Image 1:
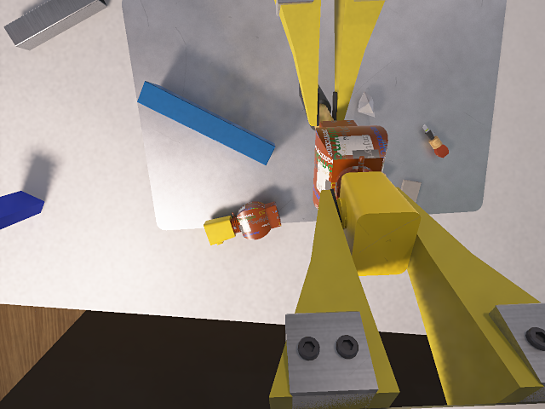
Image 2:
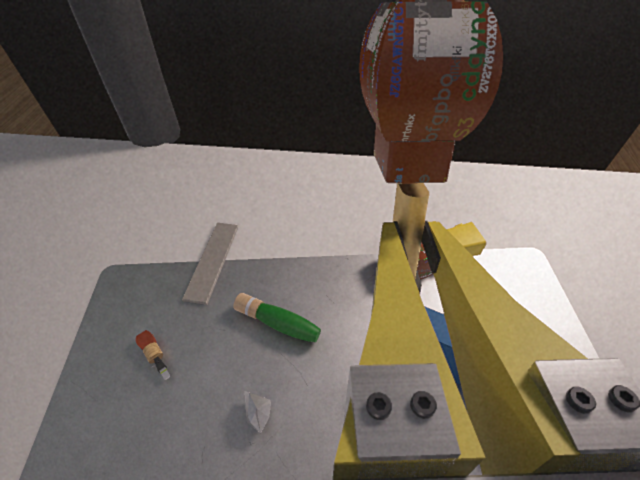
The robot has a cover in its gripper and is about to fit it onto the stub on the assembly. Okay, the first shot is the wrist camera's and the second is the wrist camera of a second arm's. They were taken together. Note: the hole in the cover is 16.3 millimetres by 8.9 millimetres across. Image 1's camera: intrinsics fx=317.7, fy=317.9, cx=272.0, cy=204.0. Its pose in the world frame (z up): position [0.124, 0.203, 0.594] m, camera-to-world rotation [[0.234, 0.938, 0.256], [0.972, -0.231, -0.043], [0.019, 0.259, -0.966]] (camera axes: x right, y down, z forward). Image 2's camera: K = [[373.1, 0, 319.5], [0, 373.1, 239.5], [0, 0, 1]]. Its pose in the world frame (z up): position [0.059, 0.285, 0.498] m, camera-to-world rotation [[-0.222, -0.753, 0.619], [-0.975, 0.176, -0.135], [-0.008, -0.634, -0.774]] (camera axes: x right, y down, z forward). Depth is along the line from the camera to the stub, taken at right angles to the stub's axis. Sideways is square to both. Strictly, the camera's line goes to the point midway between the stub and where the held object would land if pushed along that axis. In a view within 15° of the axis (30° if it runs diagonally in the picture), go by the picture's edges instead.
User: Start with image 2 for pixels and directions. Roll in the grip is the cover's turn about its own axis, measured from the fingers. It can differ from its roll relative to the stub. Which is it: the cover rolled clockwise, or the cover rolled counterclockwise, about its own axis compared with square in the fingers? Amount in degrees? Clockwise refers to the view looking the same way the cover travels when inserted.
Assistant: 0 degrees

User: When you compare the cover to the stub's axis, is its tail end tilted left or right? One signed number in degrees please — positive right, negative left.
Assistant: 0
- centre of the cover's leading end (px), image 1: (335, 143)
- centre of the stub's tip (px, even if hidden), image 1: (329, 136)
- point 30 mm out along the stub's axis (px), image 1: (340, 160)
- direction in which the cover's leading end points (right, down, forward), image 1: [-0.02, -0.55, 0.83]
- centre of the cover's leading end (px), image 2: (407, 167)
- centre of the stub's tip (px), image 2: (412, 186)
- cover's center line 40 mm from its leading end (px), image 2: (425, 25)
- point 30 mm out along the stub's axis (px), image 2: (426, 90)
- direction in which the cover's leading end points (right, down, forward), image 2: [0.01, 0.85, 0.53]
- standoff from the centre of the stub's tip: 6.1 mm
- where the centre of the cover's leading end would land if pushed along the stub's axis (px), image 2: (405, 184)
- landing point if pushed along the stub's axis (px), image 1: (333, 139)

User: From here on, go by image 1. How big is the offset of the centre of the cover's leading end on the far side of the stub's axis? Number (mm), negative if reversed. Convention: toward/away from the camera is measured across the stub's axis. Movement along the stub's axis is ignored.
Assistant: +2.3

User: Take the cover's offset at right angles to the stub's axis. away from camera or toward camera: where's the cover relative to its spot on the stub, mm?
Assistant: away from camera, 2.3 mm
